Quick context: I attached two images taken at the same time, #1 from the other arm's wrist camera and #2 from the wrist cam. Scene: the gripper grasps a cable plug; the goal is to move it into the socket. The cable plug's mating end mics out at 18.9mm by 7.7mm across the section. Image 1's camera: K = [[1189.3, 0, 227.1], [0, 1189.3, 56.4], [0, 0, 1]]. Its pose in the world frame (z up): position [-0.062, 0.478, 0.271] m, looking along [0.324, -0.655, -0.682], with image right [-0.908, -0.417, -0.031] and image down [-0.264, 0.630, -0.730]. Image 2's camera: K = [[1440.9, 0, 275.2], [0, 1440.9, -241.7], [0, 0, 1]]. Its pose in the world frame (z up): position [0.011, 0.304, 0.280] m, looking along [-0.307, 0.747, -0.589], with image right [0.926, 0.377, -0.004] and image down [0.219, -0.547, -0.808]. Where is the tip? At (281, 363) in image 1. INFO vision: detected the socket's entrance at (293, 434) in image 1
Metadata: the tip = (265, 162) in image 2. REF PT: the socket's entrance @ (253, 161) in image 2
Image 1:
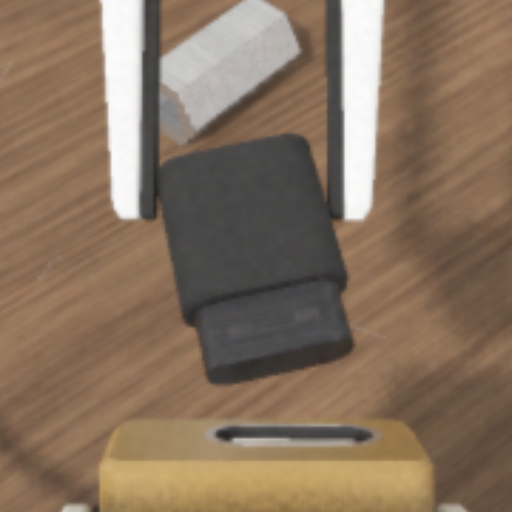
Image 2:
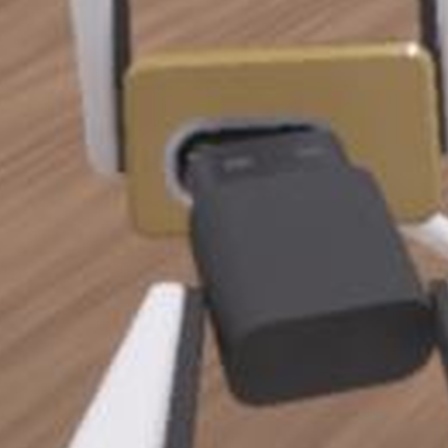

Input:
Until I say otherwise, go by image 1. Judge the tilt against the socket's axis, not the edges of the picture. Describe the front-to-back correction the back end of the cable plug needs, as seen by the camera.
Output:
Leaning toward the camera
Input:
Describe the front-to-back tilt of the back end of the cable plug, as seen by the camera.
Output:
Leaning away from the camera
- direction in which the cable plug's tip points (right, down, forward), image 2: [-0.24, -0.40, 0.88]
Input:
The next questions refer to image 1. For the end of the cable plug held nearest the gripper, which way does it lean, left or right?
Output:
left
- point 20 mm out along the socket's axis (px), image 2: (252, 190)
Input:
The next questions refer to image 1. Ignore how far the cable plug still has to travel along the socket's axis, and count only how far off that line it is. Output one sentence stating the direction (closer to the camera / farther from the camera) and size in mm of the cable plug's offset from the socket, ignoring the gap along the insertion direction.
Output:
The cable plug is 1.2 mm closer to the camera.
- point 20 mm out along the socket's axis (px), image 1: (292, 271)
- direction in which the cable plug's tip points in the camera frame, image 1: [0.20, 0.79, -0.57]
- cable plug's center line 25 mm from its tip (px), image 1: (239, 189)
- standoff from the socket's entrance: 8.9 mm
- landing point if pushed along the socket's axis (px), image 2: (265, 151)
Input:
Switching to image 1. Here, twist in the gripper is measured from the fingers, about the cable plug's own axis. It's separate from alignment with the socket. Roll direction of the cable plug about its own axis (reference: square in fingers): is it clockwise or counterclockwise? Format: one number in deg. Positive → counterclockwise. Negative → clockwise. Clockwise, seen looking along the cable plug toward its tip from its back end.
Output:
-2
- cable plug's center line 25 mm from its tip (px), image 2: (323, 323)
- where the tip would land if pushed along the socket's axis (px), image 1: (281, 436)
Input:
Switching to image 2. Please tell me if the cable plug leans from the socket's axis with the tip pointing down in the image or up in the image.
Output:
up
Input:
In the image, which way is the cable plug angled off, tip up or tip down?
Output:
Tip up
